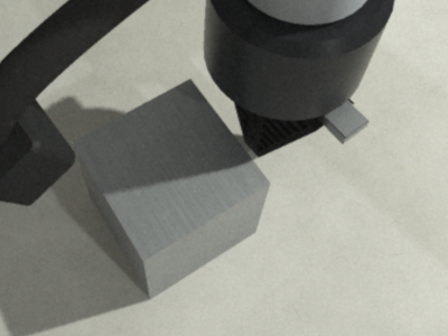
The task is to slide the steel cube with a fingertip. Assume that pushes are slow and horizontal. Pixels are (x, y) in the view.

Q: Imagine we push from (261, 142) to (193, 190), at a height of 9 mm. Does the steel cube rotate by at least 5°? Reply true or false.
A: false
